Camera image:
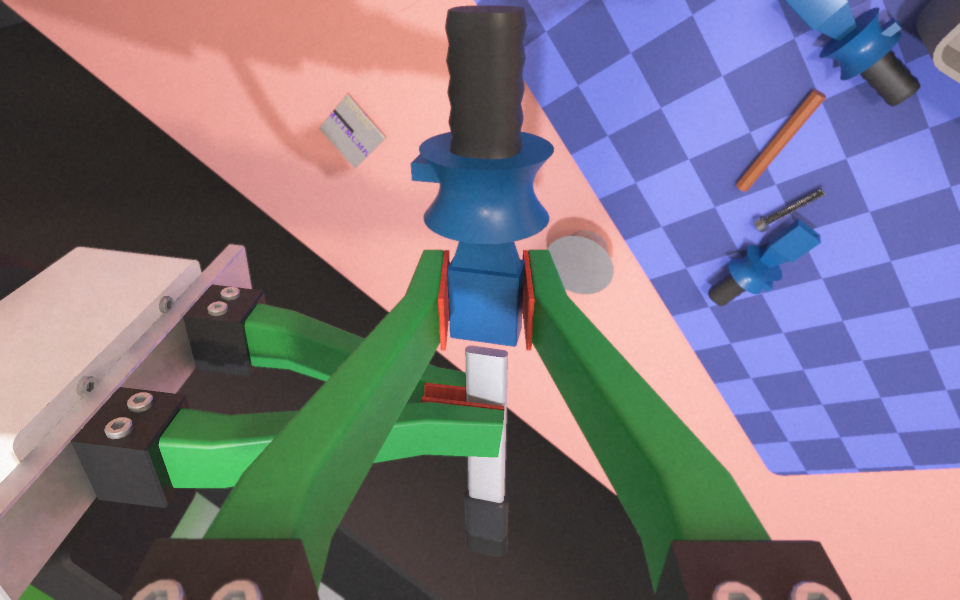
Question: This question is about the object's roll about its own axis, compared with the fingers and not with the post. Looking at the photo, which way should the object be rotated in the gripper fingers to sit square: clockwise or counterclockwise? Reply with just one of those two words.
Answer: counterclockwise
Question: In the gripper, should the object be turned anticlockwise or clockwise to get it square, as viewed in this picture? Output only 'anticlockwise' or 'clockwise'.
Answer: anticlockwise
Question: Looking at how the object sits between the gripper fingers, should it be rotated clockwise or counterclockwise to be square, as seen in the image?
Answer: Counterclockwise
